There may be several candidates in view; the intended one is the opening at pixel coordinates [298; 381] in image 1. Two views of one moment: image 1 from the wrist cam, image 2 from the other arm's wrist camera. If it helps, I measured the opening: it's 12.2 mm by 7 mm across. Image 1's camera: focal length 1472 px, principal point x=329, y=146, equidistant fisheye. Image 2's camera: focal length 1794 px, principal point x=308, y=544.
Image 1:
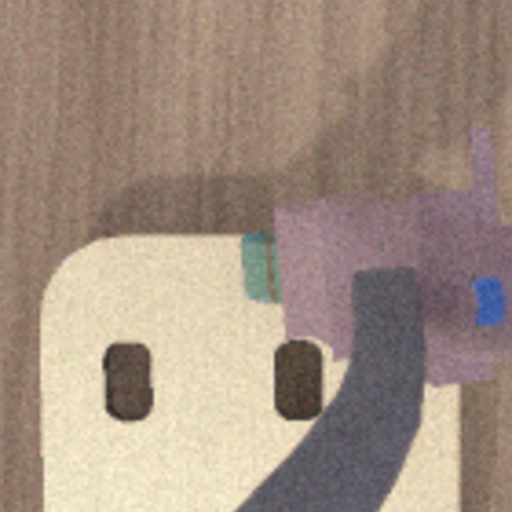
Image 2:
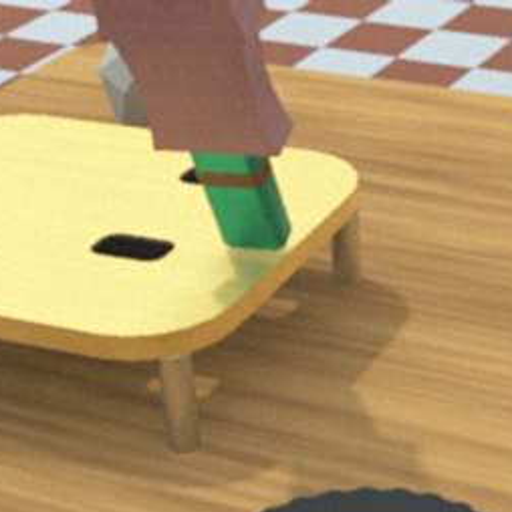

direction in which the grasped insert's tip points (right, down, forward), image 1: [-0.36, 0.04, 0.93]
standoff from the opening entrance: 1.8 mm
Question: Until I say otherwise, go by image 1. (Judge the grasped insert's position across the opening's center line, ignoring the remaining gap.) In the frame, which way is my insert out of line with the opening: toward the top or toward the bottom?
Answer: top
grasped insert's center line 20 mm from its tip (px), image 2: x=223, y=137
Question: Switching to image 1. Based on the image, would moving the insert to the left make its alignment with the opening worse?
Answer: Yes
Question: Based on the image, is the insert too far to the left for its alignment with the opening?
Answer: Yes
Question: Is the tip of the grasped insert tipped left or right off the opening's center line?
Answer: left
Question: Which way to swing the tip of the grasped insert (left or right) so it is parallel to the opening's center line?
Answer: right
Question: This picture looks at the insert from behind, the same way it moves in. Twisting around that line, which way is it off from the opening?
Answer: Counterclockwise.
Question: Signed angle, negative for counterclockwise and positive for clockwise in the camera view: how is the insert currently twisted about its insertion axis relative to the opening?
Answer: -5°
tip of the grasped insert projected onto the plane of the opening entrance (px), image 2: x=259, y=247
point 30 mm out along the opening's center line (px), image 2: x=107, y=58
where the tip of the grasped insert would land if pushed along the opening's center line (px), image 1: x=258, y=265
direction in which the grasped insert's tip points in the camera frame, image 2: [0.23, 0.57, 0.79]
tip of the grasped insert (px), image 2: x=258, y=236
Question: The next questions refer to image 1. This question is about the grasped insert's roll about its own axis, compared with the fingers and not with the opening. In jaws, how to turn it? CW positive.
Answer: +5°
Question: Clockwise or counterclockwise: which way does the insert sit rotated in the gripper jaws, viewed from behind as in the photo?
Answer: Counterclockwise
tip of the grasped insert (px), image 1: x=258, y=266
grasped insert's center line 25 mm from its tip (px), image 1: x=312, y=272
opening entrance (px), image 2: x=132, y=247
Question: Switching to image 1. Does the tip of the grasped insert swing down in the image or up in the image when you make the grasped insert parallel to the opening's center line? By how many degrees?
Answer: 0°
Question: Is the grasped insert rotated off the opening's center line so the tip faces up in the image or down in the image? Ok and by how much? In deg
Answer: 0°
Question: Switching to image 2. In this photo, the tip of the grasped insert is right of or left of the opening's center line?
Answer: right
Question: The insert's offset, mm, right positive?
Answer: 19.3 mm
